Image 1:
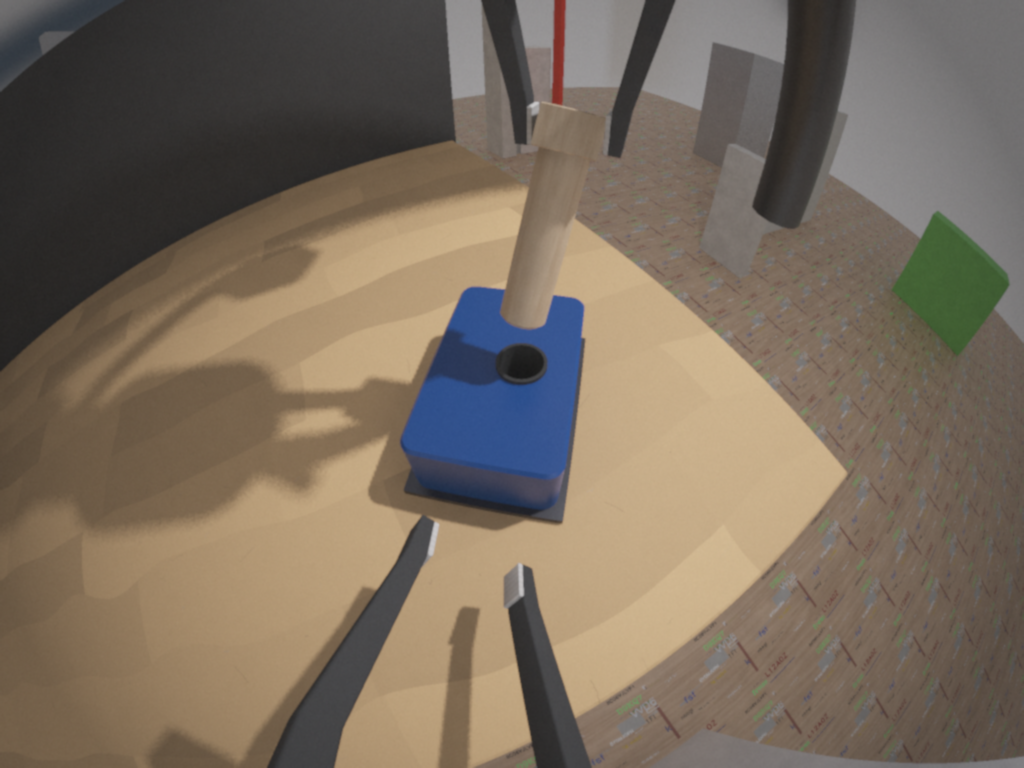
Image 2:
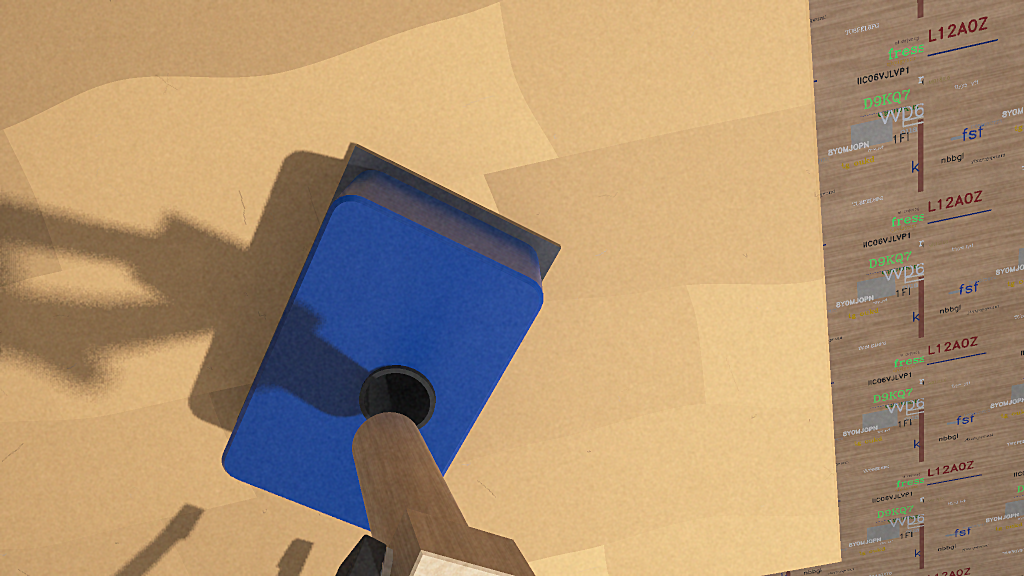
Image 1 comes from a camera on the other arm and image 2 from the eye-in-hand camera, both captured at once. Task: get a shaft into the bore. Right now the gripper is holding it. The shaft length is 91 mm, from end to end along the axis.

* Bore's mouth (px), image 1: (521, 361)
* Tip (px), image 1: (521, 320)
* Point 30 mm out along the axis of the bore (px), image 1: (521, 315)
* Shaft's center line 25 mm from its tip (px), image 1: (535, 268)
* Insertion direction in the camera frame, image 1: [0.01, 0.62, 0.78]
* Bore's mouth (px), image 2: (397, 402)
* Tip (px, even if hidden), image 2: (386, 442)
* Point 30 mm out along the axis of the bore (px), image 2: (382, 455)
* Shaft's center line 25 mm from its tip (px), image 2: (398, 476)
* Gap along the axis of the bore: 25.9 mm
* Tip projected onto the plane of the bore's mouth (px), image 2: (398, 398)
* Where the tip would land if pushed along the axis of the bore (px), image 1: (521, 359)
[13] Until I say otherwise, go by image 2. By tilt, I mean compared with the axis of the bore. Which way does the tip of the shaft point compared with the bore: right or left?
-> Left
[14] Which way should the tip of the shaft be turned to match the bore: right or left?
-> Right
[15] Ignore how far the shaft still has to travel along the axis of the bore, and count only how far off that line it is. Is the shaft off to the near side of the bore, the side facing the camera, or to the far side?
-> near
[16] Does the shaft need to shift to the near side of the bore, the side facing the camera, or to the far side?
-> far
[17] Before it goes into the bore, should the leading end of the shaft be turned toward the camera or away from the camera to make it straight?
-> toward
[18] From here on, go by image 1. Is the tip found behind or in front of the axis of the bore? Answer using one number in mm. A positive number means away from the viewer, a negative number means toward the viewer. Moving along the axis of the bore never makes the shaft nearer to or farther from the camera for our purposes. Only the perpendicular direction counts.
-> 1.6
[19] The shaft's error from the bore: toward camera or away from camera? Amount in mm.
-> Away from camera, 1.6 mm.
